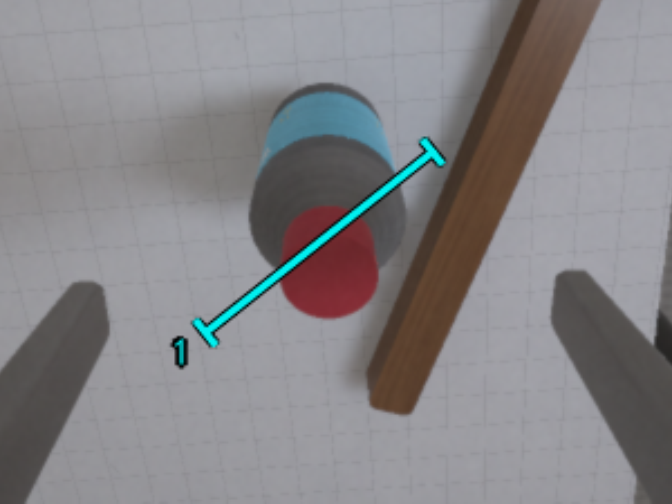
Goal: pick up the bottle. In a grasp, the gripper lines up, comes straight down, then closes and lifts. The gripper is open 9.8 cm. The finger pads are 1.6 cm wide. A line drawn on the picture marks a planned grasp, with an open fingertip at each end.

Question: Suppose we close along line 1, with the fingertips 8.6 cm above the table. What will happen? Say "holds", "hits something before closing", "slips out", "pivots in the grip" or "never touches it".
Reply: holds
